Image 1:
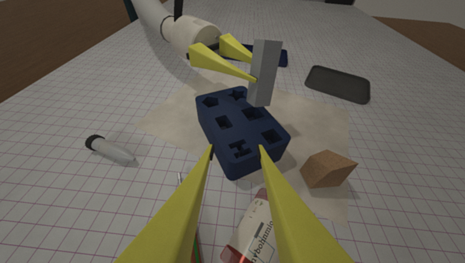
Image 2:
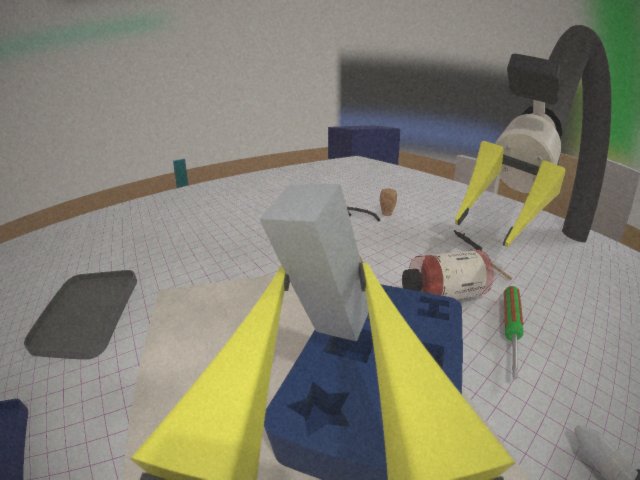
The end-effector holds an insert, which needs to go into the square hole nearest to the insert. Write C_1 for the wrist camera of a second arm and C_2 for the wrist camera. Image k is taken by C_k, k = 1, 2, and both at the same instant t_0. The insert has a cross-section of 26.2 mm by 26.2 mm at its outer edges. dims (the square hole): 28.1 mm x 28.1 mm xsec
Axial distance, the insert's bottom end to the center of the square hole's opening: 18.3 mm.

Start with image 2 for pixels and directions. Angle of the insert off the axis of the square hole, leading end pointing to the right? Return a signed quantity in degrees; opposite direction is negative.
14
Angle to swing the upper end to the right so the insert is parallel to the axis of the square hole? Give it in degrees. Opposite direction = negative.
14
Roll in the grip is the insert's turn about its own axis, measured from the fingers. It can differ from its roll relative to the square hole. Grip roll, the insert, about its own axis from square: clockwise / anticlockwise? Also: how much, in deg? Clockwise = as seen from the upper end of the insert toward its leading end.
Clockwise, 24 deg
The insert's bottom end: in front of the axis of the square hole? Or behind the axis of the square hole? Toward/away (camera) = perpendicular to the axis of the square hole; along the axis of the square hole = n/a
Behind
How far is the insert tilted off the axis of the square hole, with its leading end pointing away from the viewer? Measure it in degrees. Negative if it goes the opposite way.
14
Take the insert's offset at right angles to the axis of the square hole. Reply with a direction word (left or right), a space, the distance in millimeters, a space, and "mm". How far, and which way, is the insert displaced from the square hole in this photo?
left 5.5 mm
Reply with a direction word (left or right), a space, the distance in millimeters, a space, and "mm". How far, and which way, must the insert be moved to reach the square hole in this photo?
right 5.5 mm
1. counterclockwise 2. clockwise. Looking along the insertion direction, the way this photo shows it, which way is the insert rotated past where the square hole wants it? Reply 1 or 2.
2
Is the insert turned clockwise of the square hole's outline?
Yes.
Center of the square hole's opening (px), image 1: [252, 113]
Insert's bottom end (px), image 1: [257, 103]
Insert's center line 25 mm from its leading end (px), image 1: [260, 87]
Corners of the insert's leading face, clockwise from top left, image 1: [246, 101], [260, 100], [269, 106], [254, 107]
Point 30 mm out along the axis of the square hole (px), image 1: [255, 97]
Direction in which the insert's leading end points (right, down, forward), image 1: [-0.08, 0.87, 0.49]
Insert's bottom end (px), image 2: [344, 318]
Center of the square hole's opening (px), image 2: [351, 342]
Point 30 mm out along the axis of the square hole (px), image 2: [354, 306]
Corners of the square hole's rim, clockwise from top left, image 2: [337, 323], [377, 332], [366, 363], [322, 351]
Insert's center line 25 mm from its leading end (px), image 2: [334, 292]
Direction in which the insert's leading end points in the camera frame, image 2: [0.27, 0.75, 0.60]
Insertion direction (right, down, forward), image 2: [0.00, 0.89, 0.45]
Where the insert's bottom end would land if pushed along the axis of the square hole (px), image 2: [342, 339]
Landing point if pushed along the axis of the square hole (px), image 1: [255, 112]
